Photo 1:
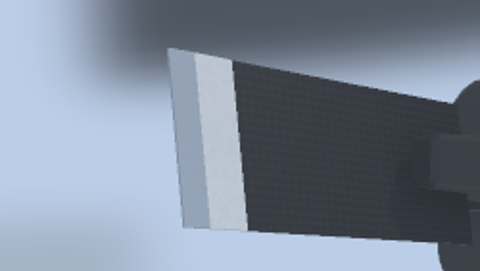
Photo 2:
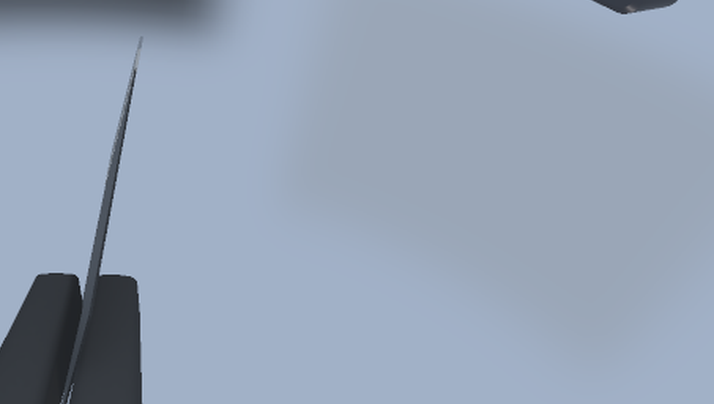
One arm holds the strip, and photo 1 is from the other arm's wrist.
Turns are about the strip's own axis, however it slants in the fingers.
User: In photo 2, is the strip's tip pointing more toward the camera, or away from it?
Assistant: Away

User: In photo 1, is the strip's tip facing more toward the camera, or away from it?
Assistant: Toward

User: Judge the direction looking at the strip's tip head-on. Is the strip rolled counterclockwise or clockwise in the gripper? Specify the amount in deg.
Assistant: Counterclockwise, 15.0 degrees
